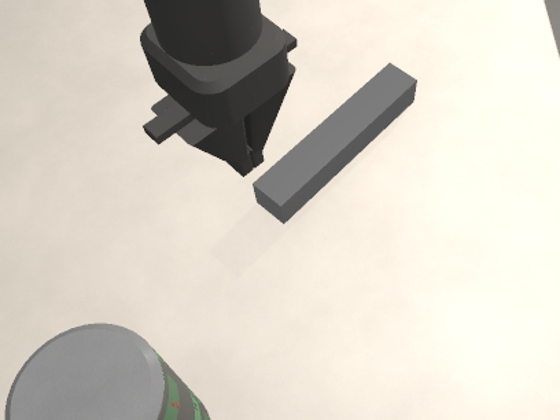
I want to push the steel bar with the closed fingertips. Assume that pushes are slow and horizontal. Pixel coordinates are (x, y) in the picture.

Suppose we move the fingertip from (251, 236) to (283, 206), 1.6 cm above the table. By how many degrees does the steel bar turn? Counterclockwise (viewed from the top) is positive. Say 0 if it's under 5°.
0
